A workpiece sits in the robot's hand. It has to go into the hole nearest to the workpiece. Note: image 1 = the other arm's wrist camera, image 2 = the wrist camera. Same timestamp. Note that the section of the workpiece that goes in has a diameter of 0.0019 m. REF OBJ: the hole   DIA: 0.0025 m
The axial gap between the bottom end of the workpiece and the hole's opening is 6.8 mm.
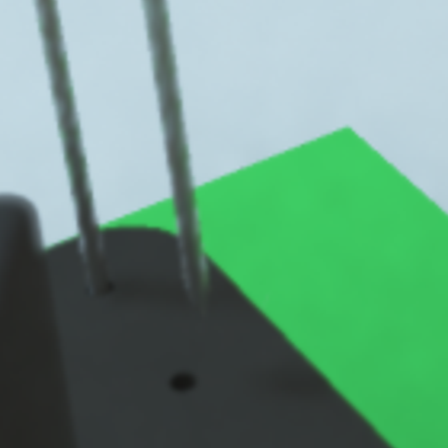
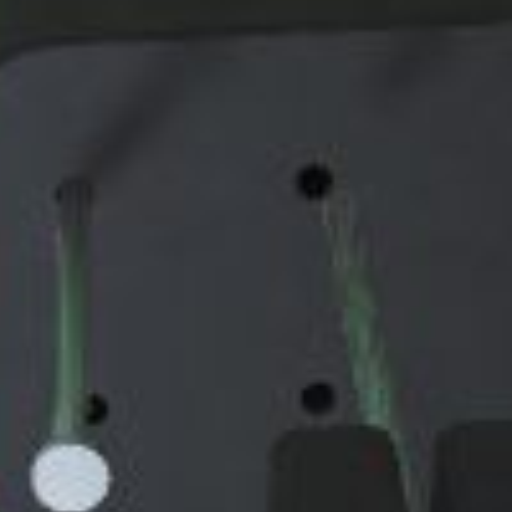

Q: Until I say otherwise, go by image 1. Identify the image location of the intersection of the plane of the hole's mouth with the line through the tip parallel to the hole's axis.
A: [210, 376]

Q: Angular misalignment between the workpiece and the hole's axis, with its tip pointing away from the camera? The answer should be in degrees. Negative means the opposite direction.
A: 0

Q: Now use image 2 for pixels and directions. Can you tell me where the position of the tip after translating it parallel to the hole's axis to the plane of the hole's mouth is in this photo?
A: [325, 148]

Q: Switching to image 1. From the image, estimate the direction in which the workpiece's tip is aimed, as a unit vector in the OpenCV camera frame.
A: [0.01, 0.74, 0.68]

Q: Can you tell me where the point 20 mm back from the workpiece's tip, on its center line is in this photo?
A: [172, 122]

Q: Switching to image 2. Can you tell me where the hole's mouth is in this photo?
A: [314, 182]

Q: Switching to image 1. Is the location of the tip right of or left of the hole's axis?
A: Right

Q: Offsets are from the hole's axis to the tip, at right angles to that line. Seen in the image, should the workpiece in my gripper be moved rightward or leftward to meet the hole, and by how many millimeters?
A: Leftward, 2 mm

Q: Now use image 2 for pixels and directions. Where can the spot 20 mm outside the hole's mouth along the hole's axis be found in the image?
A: [337, 307]

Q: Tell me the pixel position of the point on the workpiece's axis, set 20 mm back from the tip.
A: [360, 319]

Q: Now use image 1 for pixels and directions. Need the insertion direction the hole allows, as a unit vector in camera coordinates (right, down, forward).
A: [0.01, 0.74, 0.68]

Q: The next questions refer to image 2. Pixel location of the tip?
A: [333, 187]

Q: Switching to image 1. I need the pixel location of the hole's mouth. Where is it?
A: [183, 382]

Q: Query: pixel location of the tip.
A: [201, 316]
